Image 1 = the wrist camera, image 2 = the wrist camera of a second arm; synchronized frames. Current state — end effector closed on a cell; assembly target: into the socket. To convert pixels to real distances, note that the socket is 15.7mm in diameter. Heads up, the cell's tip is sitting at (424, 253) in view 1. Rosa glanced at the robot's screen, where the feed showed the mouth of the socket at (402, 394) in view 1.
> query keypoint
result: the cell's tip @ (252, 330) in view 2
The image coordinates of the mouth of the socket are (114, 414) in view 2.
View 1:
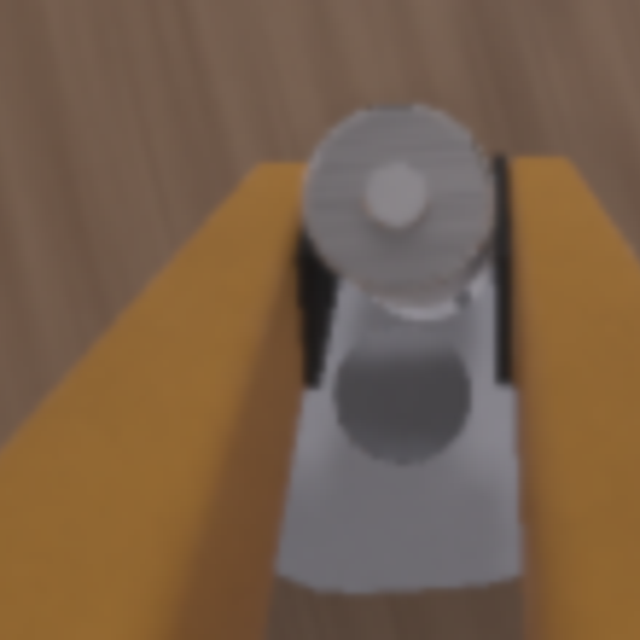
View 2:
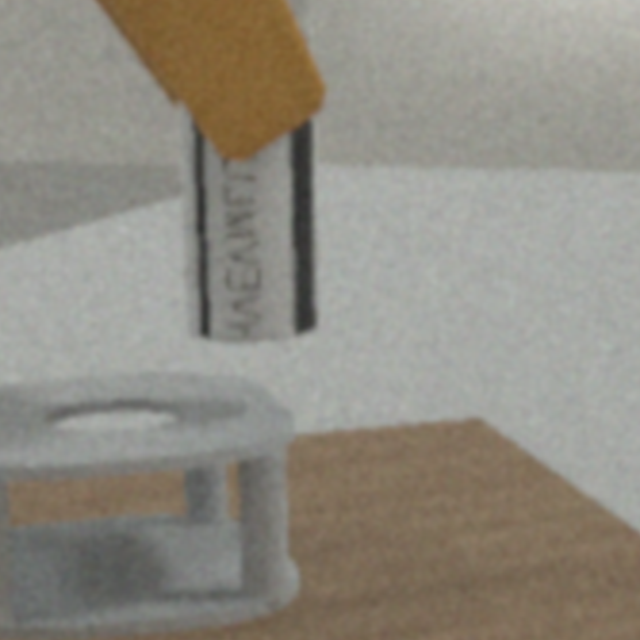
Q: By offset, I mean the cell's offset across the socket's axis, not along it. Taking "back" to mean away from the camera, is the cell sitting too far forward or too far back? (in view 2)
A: too far forward
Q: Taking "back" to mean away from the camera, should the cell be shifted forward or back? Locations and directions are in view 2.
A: back
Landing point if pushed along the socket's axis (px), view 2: (255, 409)
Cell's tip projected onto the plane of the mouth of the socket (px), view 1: (427, 260)
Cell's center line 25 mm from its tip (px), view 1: (413, 230)
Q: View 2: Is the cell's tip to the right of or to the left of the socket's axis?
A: Right
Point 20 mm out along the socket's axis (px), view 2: (105, 230)
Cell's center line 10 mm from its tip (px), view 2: (250, 237)
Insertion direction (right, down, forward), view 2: [0.06, 0.93, 0.36]
